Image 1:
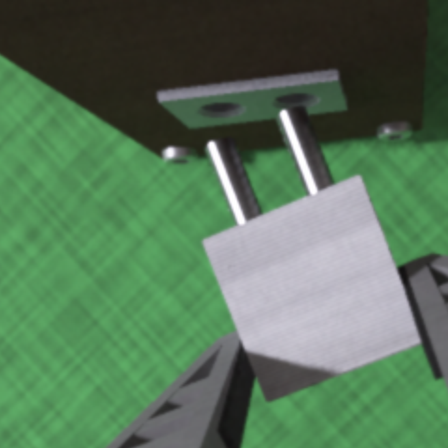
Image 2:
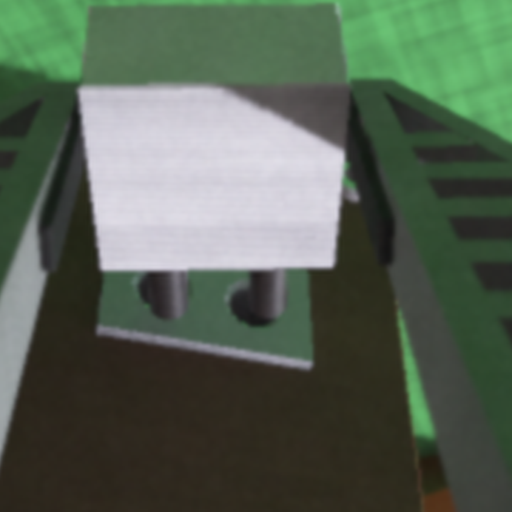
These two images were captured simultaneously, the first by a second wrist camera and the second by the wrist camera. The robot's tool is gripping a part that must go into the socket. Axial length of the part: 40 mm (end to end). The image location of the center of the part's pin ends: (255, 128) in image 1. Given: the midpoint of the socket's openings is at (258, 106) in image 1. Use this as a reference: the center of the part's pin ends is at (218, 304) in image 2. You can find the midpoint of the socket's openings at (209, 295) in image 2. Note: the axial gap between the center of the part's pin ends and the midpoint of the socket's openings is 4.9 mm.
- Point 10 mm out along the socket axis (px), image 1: (264, 169)
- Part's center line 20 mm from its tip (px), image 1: (302, 251)
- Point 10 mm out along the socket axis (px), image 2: (231, 245)
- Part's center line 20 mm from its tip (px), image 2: (216, 187)
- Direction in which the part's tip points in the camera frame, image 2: [-0.02, 0.70, 0.71]
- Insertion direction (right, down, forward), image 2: [-0.29, 0.67, 0.69]
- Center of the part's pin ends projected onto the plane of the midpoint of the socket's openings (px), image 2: (207, 327)
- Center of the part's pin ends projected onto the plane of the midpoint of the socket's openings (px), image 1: (251, 96)
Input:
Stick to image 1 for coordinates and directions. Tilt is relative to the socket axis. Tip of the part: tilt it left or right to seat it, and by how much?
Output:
Right by 16°
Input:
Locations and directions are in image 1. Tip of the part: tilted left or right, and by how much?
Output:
Left by 16°
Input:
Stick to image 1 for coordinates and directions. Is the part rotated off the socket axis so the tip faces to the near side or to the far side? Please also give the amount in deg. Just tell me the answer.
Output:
3 degrees to the far side
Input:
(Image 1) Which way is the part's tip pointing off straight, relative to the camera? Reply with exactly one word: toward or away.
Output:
away
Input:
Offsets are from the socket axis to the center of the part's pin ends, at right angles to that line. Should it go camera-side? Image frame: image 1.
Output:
No.
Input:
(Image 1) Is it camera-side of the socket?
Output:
Yes.
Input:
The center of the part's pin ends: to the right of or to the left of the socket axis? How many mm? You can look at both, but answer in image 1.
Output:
1 mm left
